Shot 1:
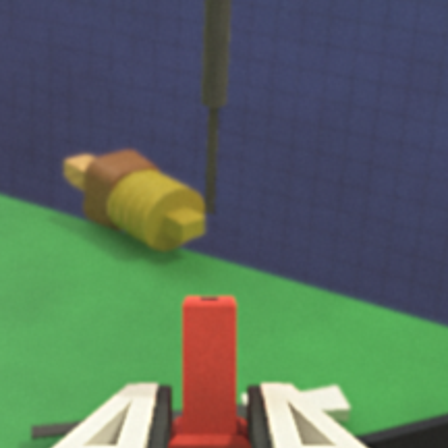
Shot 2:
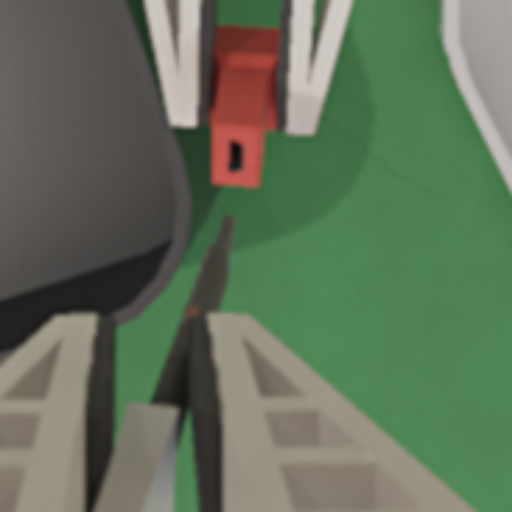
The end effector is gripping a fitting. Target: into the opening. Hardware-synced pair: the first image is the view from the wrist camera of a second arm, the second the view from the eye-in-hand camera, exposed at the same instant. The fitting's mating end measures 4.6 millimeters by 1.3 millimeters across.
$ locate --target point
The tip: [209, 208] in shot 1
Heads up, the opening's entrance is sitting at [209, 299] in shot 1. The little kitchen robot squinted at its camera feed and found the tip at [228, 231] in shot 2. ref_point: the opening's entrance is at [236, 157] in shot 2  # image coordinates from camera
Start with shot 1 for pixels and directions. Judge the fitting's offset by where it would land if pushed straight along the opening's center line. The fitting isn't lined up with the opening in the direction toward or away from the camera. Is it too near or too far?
Too far
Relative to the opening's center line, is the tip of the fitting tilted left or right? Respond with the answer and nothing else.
left
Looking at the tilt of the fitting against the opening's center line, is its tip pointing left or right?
left
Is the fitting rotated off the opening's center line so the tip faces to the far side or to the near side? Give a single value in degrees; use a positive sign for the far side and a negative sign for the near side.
+21
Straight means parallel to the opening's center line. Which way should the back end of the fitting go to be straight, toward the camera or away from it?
Away from the camera, by 21°.
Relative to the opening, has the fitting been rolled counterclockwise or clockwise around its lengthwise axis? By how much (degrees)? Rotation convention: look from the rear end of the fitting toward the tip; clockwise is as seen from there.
0°
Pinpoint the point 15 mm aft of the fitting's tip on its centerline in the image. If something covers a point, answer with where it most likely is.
[214, 92]
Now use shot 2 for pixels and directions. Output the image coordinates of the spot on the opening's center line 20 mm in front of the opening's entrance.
[222, 259]
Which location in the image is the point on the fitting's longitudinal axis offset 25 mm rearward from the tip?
[202, 308]
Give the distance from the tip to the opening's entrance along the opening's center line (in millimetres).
11.0
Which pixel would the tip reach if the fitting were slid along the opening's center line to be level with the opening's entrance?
[235, 177]
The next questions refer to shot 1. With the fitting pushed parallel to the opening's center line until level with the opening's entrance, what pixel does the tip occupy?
[209, 297]
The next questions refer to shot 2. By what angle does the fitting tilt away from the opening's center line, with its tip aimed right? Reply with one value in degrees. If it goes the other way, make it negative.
+4
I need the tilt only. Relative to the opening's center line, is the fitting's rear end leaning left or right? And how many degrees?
4° left
